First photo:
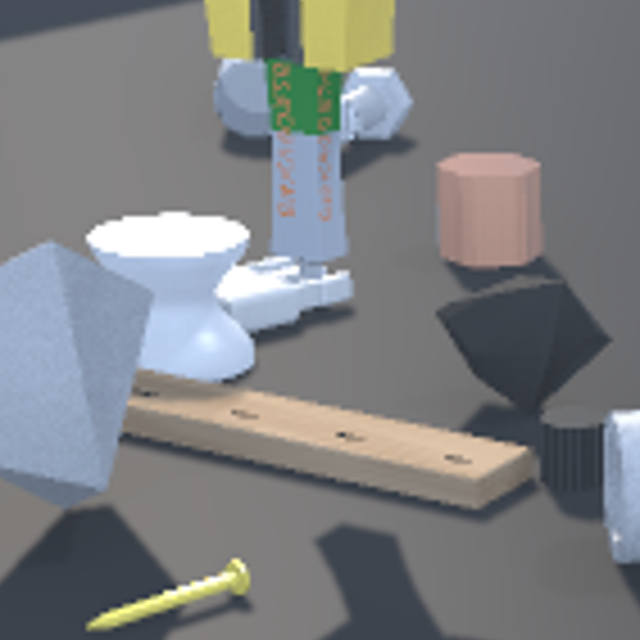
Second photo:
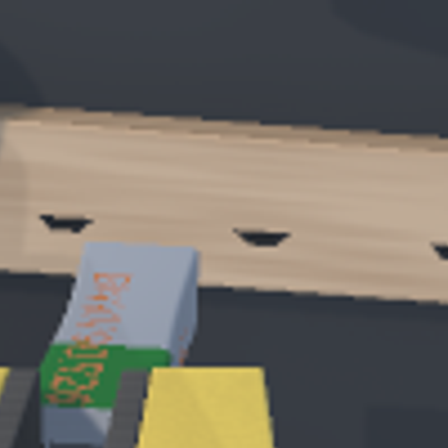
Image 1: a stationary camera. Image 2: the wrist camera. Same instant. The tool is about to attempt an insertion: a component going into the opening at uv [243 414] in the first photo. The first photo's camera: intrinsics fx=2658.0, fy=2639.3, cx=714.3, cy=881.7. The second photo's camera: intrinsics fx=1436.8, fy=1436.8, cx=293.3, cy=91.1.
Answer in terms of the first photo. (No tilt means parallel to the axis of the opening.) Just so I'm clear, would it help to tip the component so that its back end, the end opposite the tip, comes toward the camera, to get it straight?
Yes
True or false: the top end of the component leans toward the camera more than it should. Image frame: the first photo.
False
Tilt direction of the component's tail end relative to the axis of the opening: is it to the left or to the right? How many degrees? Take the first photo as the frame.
Right, 1 degree
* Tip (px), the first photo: x=309, y=277
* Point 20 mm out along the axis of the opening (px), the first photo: x=237, y=321
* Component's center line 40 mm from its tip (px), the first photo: x=304, y=75
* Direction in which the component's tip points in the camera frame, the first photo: [-0.04, 0.90, 0.43]
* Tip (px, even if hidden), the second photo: x=144, y=271
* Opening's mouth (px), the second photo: x=65, y=224
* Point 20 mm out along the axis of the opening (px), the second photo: x=40, y=289
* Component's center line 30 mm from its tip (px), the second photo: x=109, y=391
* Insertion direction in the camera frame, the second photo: [0.00, -0.30, 0.95]
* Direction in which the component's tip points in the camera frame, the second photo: [0.01, -0.25, 0.97]
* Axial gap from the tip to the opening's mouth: 29 mm
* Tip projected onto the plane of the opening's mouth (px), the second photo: x=166, y=178
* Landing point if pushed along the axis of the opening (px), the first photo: x=317, y=415
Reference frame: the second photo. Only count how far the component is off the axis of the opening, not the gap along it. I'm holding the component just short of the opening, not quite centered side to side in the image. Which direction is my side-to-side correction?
Leftward.
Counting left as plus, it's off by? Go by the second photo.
-11 mm
